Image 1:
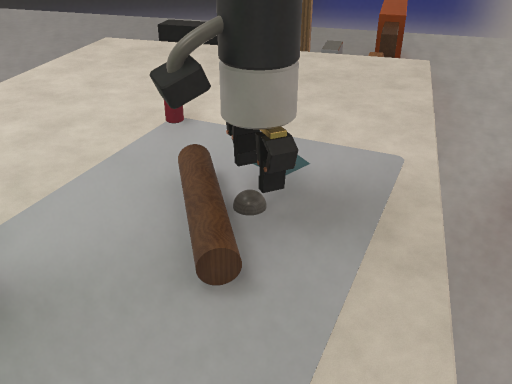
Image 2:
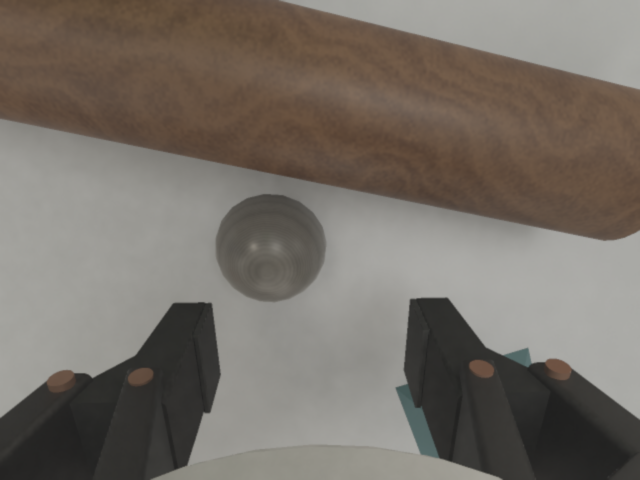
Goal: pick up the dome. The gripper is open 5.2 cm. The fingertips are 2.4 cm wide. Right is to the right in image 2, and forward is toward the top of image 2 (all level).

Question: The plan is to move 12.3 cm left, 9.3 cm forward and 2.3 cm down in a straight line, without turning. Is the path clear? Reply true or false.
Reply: false
